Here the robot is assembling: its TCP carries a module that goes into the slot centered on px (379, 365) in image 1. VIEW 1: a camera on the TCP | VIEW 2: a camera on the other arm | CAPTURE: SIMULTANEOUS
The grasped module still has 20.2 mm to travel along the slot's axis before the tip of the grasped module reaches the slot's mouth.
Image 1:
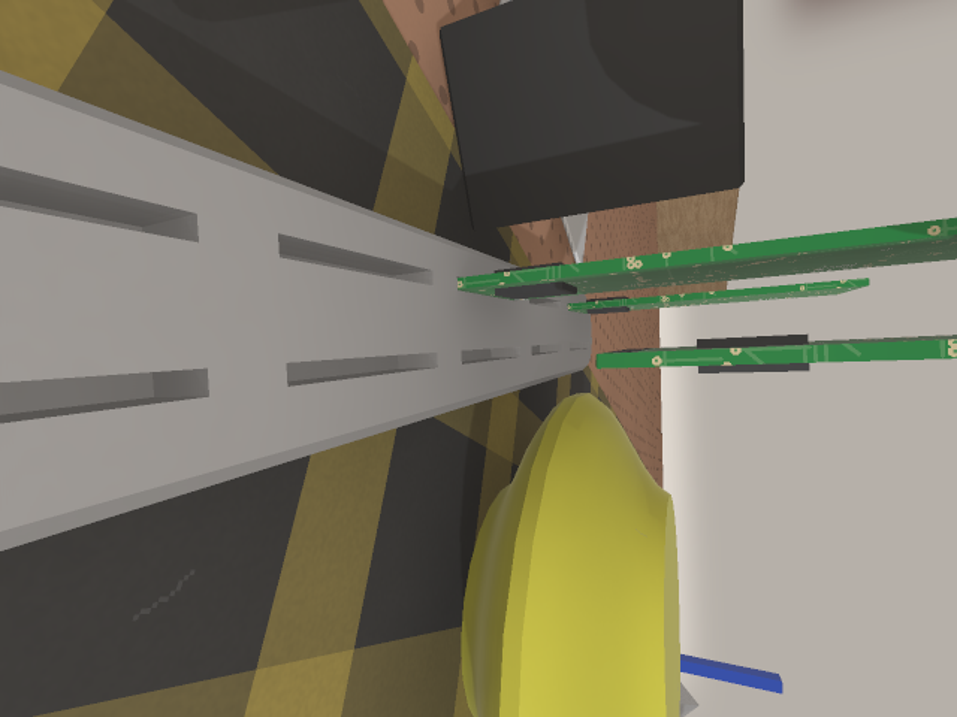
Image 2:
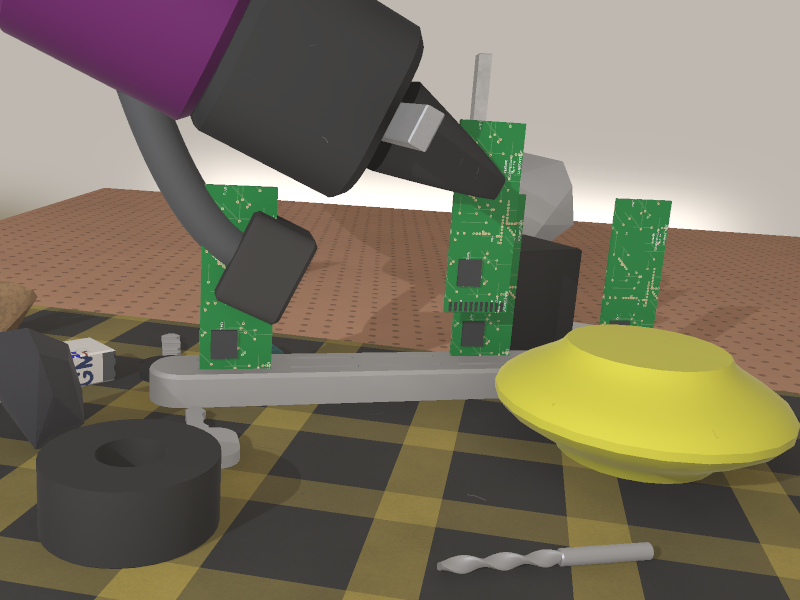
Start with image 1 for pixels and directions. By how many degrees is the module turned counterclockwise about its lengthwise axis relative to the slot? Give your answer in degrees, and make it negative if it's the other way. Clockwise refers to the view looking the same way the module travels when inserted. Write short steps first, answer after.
Across its tip, its midline runs from (613, 351) to (613, 363)
Matched to the slot, that would run from (613, 351) to (613, 363)
So it's rolled about 0°
Answer: 0

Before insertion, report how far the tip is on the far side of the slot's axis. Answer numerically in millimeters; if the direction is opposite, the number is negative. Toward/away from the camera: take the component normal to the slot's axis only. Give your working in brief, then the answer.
Image 1: tip at (613, 357), slot at (379, 365)
Image 2: tip at (475, 312), slot at (409, 364)
Let g be the gap along the axis, d the offset away from image 1's camera, and s the offset downward in image 1
s ≈ 0.0 mm
In image 1 it looks 30.0 mm out along the axis: 0.8 g + 0.59 d = 30.0
In image 2 it looks 22.4 mm across the axis (right is positive): 0.96 d + 0.28 s = 22.4
Solving: g = 20.3 mm, d = 23.3 mm
Answer: 23.3

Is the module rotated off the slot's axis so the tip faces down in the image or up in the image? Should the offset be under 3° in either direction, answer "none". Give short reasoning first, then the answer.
Tip at (613, 357)
30 mm back along its center line: (907, 346)
If it were straight, that would be at (907, 346)
The difference has a component of 0.0 px down in the image
At about 9.55 px/mm, that's 0.0 / 9.55 = 0.0 mm
Its tail end leans asin(0.0 / 30) = 0° that way
Answer: none
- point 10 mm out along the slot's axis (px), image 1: (465, 362)
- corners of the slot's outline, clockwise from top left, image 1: (286, 362), (437, 352), (437, 367), (287, 386)
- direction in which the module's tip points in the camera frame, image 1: [-0.91, 0.04, 0.42]
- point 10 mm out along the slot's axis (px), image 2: (411, 338)
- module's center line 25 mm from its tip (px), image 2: (481, 245)
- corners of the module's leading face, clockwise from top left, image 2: (443, 311), (504, 311), (506, 312), (444, 312)
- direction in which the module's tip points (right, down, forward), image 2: [-0.07, 0.97, 0.23]
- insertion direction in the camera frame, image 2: [-0.07, 0.97, 0.23]
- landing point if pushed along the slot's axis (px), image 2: (470, 364)
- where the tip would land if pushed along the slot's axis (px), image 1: (474, 362)
